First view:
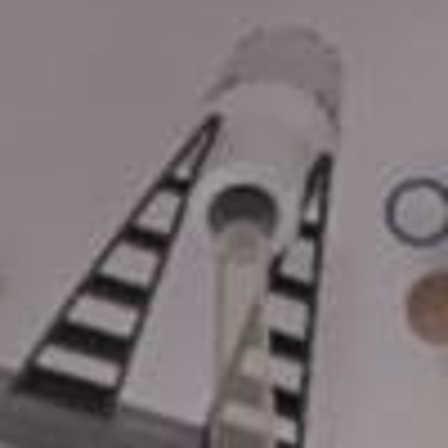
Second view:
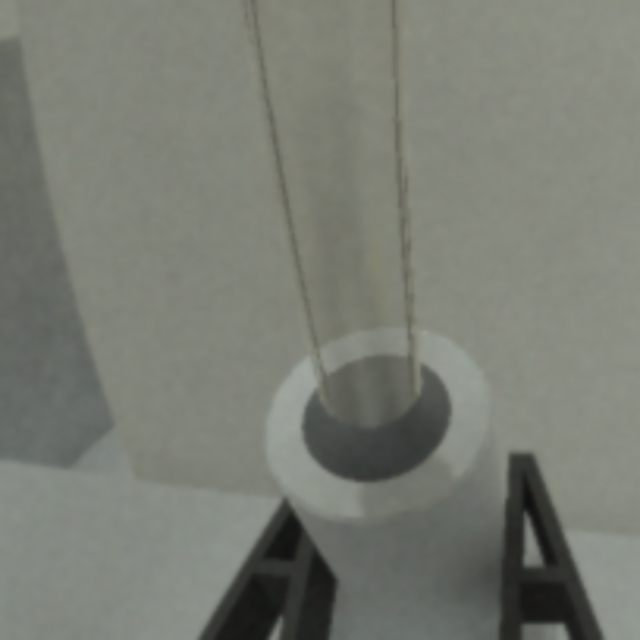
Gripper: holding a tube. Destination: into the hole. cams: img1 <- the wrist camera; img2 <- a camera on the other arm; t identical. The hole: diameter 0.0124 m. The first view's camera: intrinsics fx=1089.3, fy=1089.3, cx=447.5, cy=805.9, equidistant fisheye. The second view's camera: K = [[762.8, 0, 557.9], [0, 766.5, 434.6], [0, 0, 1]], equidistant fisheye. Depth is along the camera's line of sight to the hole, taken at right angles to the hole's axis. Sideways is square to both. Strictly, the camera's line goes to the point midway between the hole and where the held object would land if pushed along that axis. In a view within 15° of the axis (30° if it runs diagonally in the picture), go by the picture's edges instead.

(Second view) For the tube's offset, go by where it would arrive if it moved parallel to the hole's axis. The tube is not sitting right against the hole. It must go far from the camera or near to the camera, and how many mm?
Far from the camera, by 2.2 mm.
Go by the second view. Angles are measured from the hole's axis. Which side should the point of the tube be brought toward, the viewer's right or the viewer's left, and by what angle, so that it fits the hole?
The viewer's right, 5°
